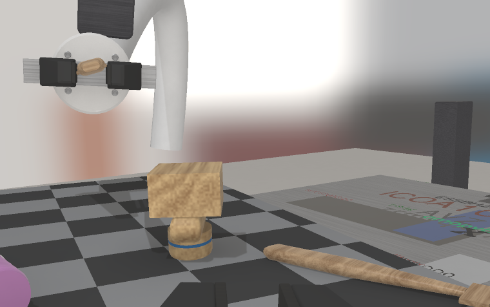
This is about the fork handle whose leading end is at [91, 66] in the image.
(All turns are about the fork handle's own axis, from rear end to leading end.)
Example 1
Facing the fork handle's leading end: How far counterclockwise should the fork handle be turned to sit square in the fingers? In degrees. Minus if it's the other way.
-18.0
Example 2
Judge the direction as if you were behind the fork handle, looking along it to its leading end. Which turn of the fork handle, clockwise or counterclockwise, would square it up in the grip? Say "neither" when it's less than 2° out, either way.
counterclockwise
